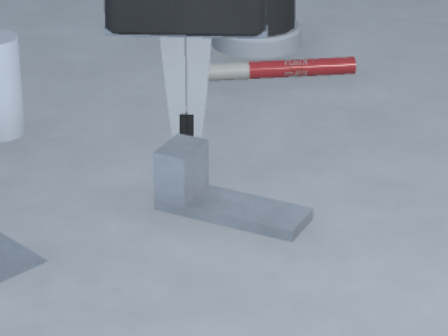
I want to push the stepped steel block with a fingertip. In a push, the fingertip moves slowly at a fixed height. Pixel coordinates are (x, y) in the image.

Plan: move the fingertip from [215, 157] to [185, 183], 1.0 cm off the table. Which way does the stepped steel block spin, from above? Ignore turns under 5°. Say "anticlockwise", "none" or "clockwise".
anticlockwise
